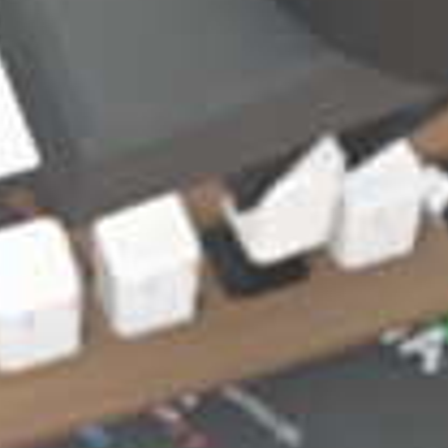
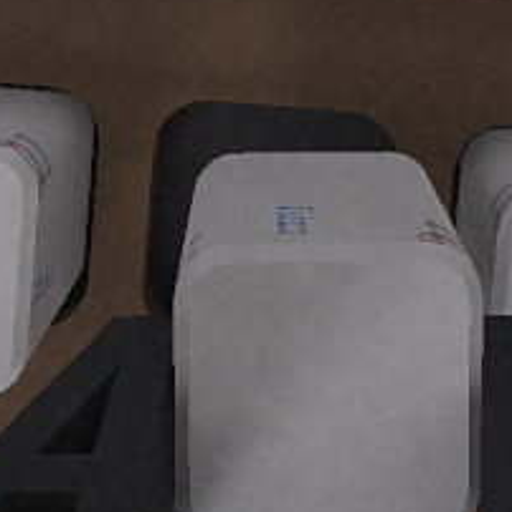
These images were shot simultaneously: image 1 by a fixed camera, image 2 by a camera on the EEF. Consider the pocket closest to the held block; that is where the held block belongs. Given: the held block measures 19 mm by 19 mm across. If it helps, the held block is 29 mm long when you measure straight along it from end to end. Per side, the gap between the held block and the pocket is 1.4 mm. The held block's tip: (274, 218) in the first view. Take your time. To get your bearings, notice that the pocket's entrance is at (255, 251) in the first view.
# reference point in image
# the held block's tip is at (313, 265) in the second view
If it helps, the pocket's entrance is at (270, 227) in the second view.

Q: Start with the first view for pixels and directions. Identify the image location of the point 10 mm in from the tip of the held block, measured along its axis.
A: (279, 193)

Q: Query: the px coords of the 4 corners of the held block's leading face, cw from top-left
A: (222, 199), (291, 175), (327, 237), (257, 263)

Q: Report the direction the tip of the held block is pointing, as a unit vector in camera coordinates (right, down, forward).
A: [-0.04, 0.71, 0.70]

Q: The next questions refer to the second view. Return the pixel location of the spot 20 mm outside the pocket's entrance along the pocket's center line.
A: (262, 289)

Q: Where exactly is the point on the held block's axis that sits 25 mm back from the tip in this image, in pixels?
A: (326, 375)

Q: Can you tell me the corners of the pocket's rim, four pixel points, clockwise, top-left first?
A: (157, 95), (403, 116), (382, 357), (138, 337)

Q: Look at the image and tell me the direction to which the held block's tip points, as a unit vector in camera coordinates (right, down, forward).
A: [-0.04, -0.07, 1.00]

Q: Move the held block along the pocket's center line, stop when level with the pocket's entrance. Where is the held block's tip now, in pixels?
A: (313, 232)

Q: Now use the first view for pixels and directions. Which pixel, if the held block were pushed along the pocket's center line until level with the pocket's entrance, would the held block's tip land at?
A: (271, 246)

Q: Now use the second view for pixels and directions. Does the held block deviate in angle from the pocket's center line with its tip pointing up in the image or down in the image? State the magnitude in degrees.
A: up, 1°

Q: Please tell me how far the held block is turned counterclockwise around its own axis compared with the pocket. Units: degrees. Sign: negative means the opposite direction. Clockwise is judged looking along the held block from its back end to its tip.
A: 5

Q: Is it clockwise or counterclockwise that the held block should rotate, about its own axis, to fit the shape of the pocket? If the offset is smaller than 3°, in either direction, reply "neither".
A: clockwise

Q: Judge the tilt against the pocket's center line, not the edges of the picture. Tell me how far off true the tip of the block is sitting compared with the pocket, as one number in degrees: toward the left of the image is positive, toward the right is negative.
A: 2°

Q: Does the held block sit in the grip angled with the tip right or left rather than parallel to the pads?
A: left
